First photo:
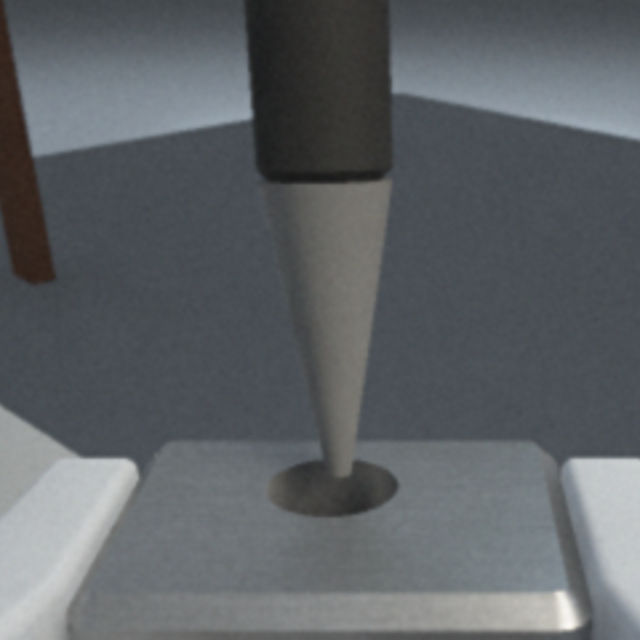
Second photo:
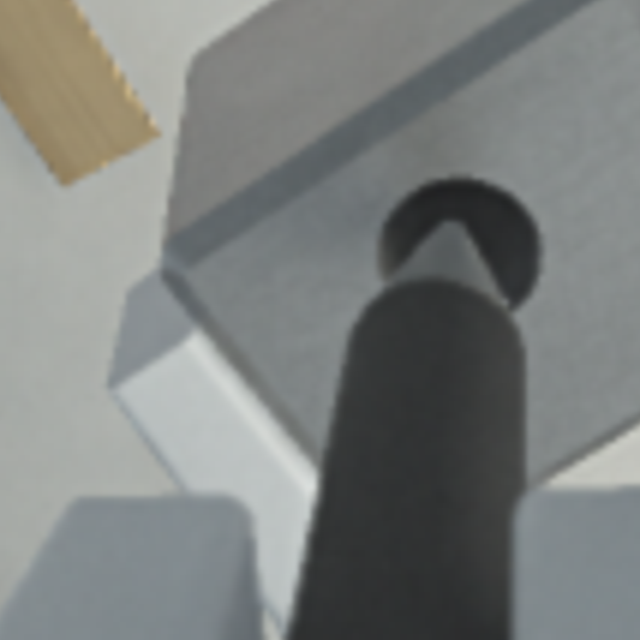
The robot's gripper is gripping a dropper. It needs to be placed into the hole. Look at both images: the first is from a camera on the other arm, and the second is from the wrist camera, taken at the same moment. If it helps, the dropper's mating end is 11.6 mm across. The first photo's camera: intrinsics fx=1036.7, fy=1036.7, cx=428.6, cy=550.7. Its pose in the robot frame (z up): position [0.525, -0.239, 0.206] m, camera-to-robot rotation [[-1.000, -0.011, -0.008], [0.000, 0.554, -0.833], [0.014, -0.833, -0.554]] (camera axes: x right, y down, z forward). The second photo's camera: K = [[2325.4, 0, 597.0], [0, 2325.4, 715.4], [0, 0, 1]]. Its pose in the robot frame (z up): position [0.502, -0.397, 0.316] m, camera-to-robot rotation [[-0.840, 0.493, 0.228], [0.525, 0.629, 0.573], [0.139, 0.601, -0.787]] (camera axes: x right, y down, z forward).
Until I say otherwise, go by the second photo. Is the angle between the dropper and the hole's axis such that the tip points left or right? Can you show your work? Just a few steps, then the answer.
Tip at (450,235)
50 mm back along its center line: (420,510)
If it were straight, that would be at (487,584)
The difference has a component of 58.5 px left
At about 17.82 px/mm, that's 58.5 / 17.82 = 3.3 mm
Its rear end leans asin(3.3 / 50) = 4° that way, so its tip points right
Final answer: right
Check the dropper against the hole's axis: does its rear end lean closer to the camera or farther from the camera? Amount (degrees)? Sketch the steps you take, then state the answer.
If it were straight, the dropper would be seen about 23° from end-on
It's seen about 18° from end-on
Its rear end leans 23 - 18 = 5° closer to the camera, so its tip points farther from the camera
Final answer: closer, 5 degrees
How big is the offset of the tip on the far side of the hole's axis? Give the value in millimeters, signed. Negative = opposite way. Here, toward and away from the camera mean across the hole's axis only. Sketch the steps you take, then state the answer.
The second photo: tip at (450,235), hole at (459,256)
The first photo: tip at (338,473), hole at (332,486)
Let g be the gap along the axis, d the offset away from the second photo's camera, and s the offset to the right in the second photo
s ≈ -0.5 mm
In the second photo it looks -1.6 mm out along the axis: 0.4 g + 0.92 d = -1.6
In the first photo it looks 1.2 mm out along the axis: 0.9 g - 0.36 d - 0.25 s = 1.2
Solving: g = 0.4 mm, d = -1.9 mm
Final answer: -1.9
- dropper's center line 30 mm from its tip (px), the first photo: (323,137)
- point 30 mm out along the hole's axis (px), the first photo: (315,150)
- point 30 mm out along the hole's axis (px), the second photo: (481,444)
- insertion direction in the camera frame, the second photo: [-0.09, -0.57, 0.82]
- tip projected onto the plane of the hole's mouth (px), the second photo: (450,233)
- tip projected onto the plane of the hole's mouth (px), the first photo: (339,477)
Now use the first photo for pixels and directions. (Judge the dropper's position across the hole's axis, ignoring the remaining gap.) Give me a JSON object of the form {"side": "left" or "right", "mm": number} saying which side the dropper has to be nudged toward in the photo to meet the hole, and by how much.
{"side": "left", "mm": 0.7}
